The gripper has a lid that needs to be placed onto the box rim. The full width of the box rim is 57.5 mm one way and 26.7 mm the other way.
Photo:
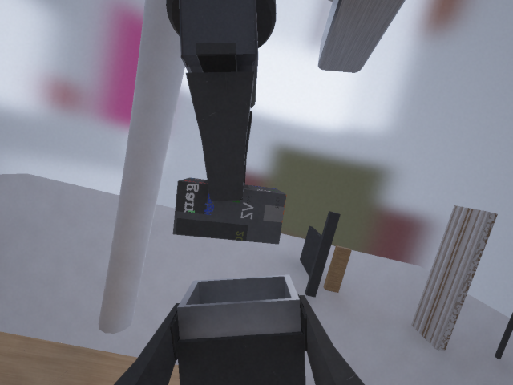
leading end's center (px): [228, 231]
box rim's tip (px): [240, 288]
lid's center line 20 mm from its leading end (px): [231, 202]
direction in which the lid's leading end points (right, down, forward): [-0.14, 0.98, 0.11]
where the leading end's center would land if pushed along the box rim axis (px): [230, 267]

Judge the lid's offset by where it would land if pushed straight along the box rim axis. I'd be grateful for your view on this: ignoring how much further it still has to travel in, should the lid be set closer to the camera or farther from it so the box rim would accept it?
closer

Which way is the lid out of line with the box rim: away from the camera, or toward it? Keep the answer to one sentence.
It is out of line away from the camera.

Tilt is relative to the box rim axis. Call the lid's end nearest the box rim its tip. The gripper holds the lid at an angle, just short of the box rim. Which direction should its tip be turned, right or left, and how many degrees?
Right, 10 degrees

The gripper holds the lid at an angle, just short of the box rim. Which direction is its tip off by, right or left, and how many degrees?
Left, 10 degrees

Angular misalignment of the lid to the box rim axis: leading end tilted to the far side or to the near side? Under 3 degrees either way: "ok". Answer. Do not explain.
far side

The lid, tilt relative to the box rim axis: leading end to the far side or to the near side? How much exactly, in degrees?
far side, 5 degrees

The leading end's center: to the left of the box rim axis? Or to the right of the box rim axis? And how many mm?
left, 5.1 mm

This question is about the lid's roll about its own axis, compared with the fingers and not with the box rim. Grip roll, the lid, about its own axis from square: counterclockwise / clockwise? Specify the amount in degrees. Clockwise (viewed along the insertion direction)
counterclockwise, 5 degrees

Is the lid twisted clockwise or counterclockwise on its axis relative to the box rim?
counterclockwise

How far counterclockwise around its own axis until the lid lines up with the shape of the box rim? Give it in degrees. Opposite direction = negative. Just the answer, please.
-5
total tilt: 11 degrees
